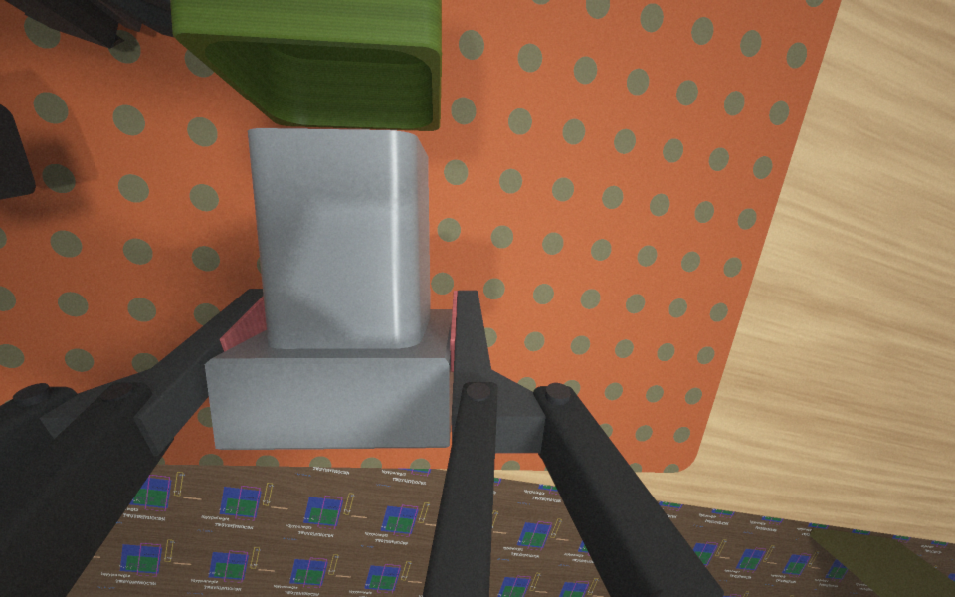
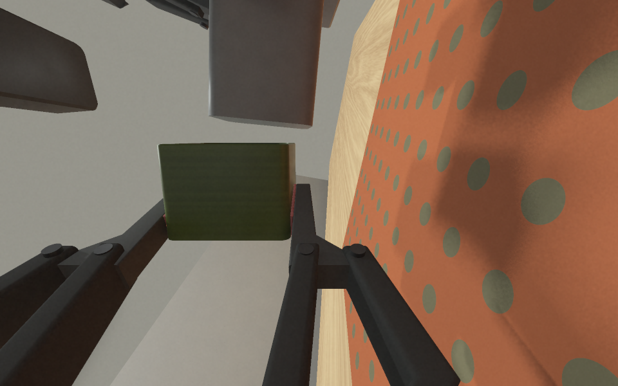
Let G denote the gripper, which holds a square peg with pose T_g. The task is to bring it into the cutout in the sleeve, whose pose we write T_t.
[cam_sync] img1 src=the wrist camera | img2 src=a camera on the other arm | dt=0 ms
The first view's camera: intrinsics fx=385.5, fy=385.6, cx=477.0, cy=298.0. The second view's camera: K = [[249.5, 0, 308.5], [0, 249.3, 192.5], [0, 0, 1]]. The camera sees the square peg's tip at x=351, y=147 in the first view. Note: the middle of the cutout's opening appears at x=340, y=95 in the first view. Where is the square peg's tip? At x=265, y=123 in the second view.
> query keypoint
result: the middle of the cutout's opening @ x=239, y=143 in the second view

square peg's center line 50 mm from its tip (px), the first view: x=360, y=330
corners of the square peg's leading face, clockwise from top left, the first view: x=235, y=127, x=413, y=130, x=429, y=159, x=307, y=158
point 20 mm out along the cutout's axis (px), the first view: x=343, y=183
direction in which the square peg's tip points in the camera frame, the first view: [0.01, -0.98, -0.19]
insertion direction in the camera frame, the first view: [0.00, -1.00, -0.10]
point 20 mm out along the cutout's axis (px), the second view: x=236, y=94
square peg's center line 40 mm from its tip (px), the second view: x=270, y=17
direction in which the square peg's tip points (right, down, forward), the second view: [-0.09, 0.97, 0.20]
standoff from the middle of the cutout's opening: 8 mm
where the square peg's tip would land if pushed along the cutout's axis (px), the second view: x=265, y=143
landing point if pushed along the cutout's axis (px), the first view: x=350, y=114

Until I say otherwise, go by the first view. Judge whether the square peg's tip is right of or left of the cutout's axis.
right

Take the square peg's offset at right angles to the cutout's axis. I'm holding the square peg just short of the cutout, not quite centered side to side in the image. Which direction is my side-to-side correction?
Leftward.

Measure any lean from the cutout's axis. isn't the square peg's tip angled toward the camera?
yes

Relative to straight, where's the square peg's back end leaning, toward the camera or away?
It's leaning away from the camera.

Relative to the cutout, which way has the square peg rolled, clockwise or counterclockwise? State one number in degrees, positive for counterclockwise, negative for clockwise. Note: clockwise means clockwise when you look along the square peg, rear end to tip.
4

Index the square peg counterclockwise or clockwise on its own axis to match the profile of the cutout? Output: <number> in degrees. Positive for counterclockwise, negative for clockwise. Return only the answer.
-4

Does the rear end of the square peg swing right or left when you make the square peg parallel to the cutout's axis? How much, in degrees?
left, 1 degree

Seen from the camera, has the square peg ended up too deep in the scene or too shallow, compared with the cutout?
Too deep

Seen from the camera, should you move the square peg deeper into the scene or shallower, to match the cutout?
Shallower
